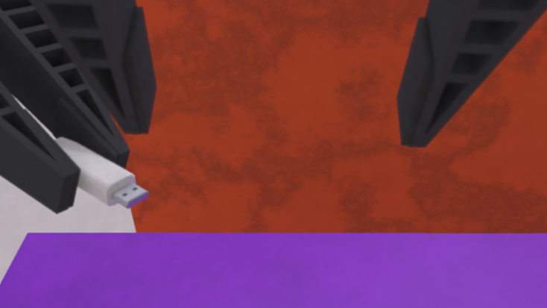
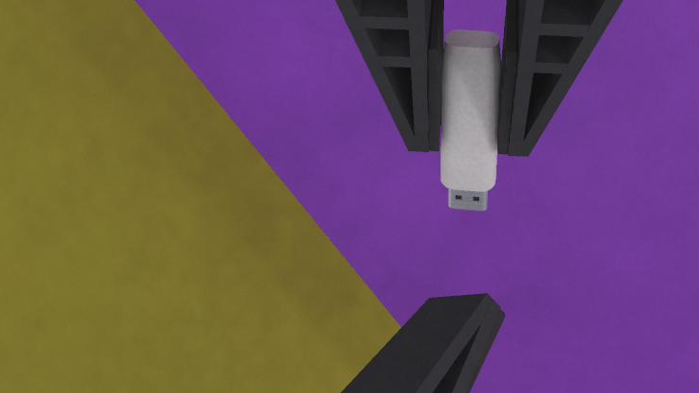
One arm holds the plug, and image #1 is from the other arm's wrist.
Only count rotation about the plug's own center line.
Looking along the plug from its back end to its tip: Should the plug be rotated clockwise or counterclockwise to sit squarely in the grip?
counterclockwise

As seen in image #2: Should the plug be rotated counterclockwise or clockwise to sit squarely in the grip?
counterclockwise

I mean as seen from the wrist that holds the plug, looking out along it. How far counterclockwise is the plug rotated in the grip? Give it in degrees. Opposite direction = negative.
-5

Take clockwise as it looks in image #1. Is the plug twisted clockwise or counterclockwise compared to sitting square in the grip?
counterclockwise

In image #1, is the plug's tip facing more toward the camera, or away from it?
toward
